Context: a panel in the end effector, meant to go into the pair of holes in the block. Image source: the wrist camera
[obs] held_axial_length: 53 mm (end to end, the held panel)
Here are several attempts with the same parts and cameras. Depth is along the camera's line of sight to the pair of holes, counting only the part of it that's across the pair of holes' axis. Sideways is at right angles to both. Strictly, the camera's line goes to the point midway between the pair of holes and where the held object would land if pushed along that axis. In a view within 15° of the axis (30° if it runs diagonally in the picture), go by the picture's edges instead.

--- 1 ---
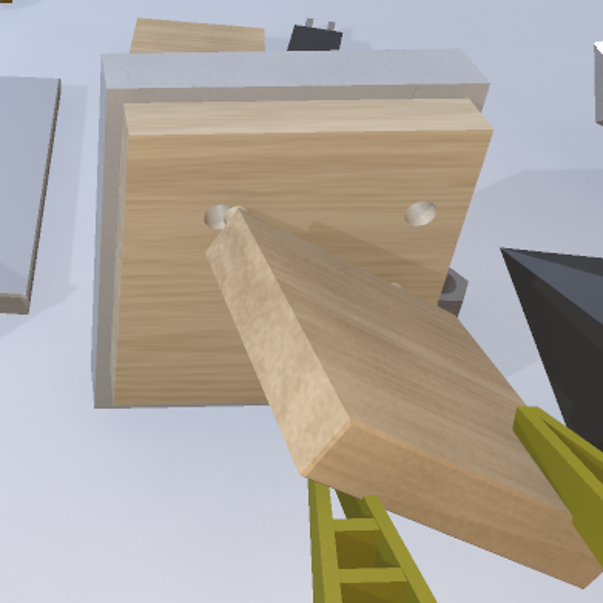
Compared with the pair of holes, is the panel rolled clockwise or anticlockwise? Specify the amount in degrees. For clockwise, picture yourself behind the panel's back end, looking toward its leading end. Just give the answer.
clockwise, 31°
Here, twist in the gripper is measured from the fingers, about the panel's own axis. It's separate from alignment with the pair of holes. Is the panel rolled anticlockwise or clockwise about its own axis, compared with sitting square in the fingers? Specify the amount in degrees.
clockwise, 31°
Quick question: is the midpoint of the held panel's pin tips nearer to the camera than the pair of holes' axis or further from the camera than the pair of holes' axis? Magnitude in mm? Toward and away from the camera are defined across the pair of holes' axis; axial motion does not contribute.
further, 8 mm
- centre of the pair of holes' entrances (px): (320, 215)
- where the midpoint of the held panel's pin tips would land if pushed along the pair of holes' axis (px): (314, 251)

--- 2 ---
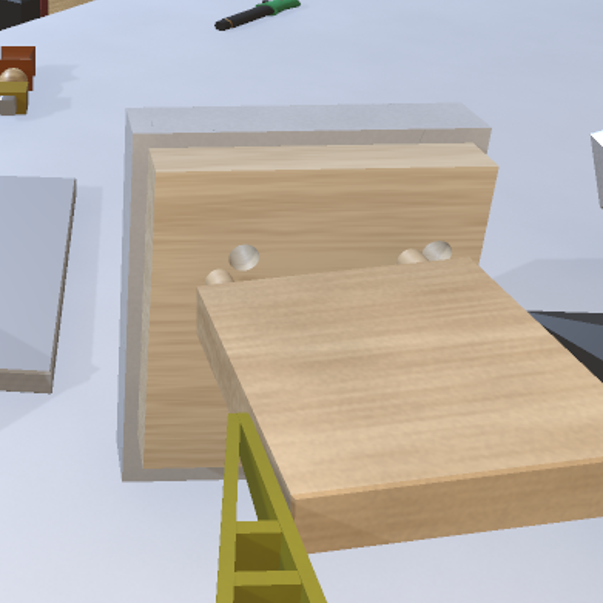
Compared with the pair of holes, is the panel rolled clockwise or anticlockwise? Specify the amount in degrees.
anticlockwise, 3°
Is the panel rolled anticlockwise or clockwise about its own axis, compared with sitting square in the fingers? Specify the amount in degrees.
anticlockwise, 3°
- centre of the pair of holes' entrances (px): (340, 255)
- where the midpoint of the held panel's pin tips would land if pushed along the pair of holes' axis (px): (310, 263)

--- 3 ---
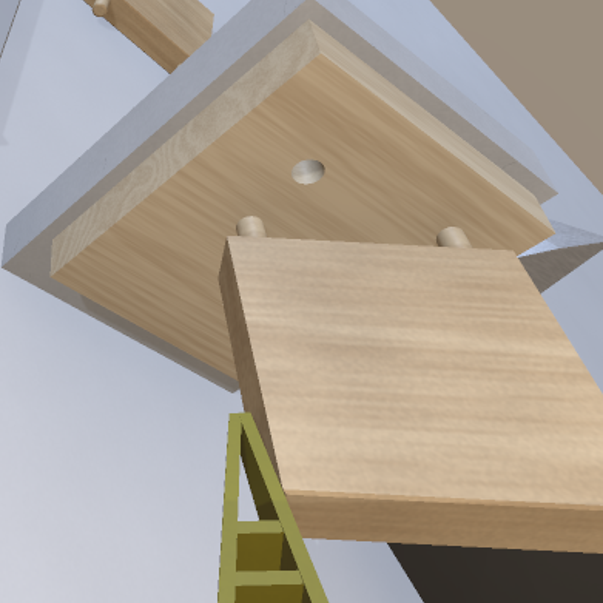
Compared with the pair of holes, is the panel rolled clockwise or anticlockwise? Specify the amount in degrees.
anticlockwise, 35°
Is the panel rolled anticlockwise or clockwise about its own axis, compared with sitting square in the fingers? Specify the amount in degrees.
clockwise, 3°
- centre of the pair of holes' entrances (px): (377, 220)
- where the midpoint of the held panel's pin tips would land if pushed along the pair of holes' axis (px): (348, 227)

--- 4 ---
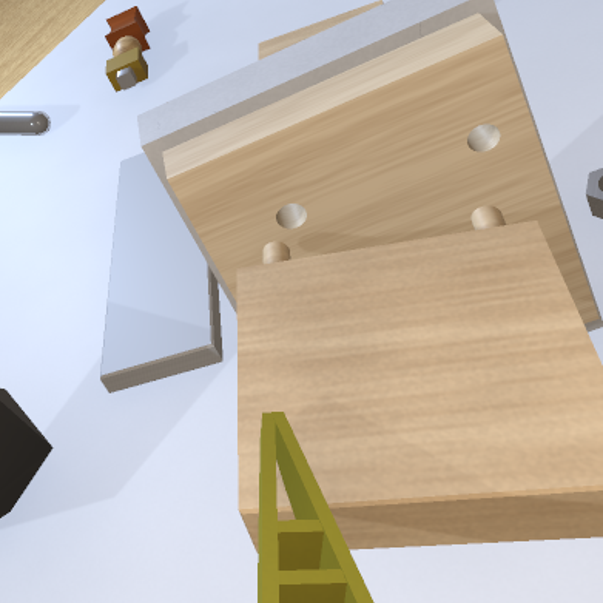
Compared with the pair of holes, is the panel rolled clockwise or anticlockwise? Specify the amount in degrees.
clockwise, 7°
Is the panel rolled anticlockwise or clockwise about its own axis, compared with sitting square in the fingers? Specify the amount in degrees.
anticlockwise, 21°
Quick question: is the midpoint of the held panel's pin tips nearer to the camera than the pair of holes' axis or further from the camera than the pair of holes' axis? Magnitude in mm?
further, 5 mm
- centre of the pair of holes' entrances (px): (385, 178)
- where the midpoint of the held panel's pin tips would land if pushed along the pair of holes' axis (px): (366, 212)

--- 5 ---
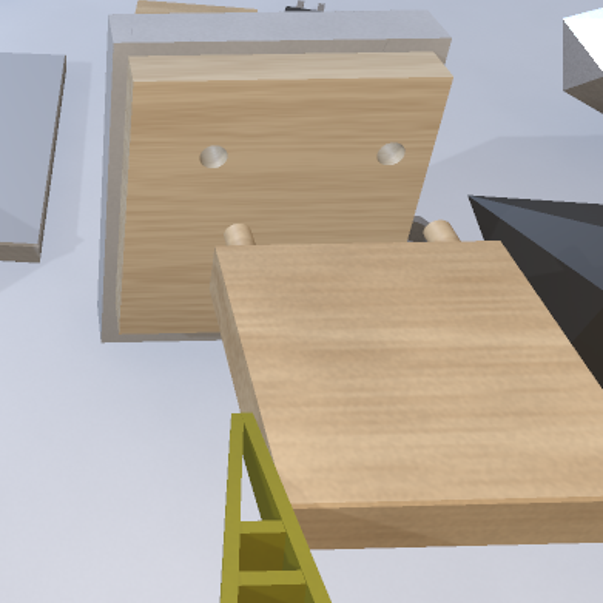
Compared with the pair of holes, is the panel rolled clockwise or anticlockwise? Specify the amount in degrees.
0°
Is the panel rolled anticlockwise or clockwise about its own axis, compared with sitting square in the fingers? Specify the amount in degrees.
0°
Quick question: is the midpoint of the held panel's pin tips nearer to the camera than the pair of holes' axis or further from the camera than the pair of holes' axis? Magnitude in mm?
0 mm
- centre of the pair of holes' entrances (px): (302, 155)
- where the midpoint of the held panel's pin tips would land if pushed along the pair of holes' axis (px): (302, 155)

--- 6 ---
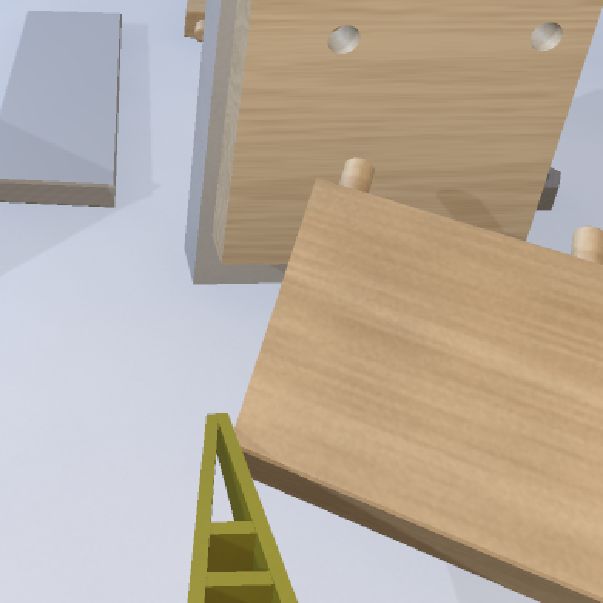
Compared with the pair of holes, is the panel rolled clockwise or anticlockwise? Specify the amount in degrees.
0°
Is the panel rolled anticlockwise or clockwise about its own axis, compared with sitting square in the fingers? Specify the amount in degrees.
anticlockwise, 6°
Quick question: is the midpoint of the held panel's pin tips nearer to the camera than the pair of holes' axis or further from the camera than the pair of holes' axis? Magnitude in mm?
further, 13 mm
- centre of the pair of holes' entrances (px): (445, 38)
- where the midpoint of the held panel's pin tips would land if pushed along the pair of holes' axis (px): (421, 132)

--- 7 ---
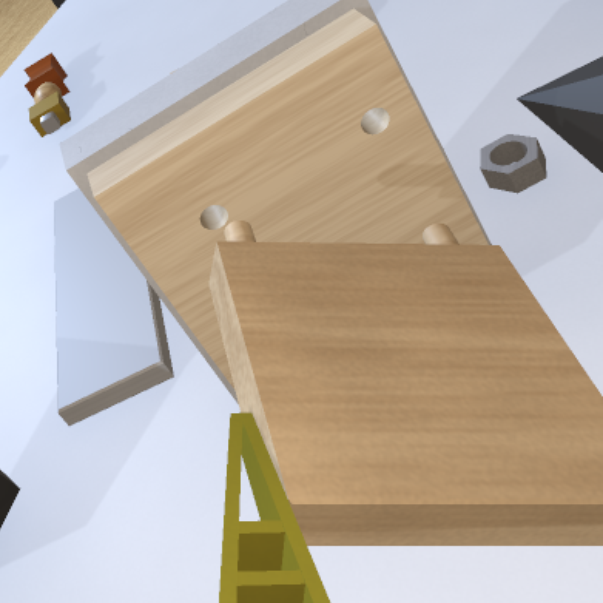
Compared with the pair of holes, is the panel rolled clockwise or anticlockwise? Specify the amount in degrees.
clockwise, 35°
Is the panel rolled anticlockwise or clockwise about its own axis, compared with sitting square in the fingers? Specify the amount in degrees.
clockwise, 2°
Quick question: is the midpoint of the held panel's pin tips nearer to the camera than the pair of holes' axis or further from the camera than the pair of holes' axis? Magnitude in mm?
further, 4 mm
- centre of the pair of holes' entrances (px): (293, 170)
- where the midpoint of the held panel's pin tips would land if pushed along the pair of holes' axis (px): (303, 186)
